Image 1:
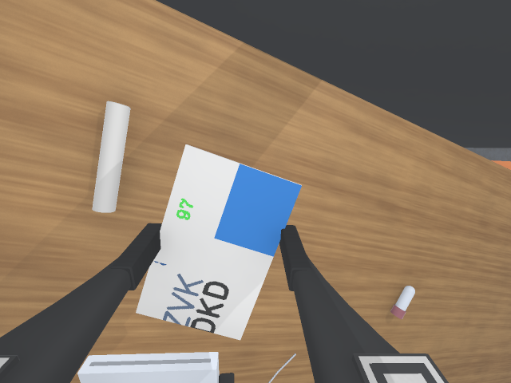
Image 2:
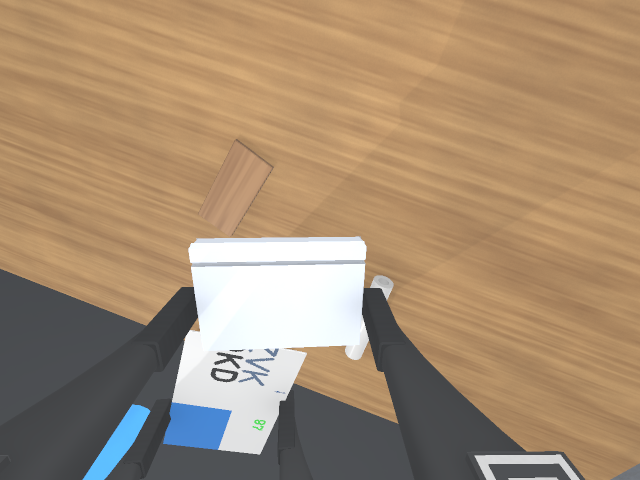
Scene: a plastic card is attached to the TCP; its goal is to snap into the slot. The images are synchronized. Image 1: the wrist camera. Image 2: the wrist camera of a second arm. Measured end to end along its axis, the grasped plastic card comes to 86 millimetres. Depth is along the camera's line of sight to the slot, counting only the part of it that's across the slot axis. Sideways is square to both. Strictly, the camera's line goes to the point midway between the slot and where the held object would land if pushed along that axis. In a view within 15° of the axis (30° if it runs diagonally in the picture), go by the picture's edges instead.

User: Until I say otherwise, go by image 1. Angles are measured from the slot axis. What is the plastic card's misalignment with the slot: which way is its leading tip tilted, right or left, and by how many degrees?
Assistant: Left, 20.0 degrees
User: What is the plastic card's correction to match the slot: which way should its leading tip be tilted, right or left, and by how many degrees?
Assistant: Right, 20.0 degrees
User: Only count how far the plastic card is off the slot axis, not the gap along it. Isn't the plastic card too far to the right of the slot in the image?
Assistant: Yes
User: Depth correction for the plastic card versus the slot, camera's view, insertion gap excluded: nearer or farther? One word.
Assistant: nearer
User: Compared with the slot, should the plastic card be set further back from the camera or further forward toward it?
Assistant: Further forward
